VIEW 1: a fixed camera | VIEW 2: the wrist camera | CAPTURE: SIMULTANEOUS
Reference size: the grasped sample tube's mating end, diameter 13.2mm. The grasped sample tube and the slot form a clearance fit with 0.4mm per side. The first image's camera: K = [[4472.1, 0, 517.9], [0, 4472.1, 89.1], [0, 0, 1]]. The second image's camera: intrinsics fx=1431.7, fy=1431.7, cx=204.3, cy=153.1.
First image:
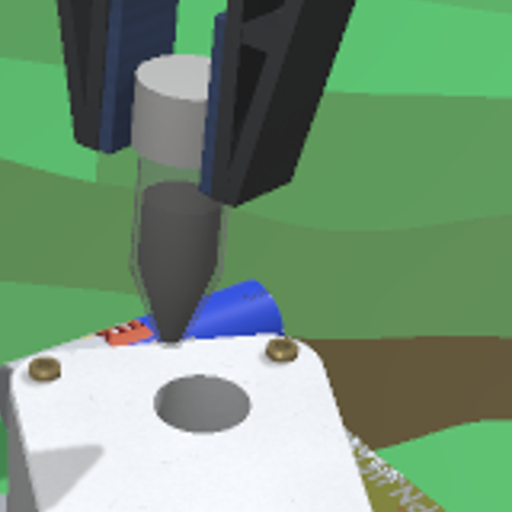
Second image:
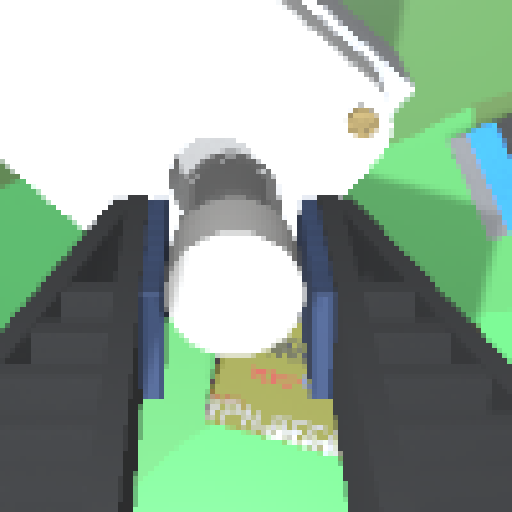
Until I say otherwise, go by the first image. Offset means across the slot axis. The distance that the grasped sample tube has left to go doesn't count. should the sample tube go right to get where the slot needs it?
yes
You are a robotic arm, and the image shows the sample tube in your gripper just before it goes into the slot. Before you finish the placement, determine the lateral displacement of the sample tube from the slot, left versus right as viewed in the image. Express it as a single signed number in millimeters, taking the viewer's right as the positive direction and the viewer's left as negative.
-5.0 mm
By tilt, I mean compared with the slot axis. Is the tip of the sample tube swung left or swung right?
It's swung left.
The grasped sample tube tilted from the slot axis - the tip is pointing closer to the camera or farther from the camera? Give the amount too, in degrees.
closer, 9°
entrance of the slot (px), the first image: (201, 404)
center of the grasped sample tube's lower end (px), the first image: (169, 344)
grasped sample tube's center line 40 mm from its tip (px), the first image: (192, 85)
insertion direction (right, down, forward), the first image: [-0.07, 0.84, 0.54]
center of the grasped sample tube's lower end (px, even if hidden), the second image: (229, 166)
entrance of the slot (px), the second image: (215, 180)
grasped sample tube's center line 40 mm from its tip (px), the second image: (234, 291)
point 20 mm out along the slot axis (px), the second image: (207, 212)
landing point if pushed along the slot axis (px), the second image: (233, 149)
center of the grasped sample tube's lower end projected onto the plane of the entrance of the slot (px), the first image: (166, 411)
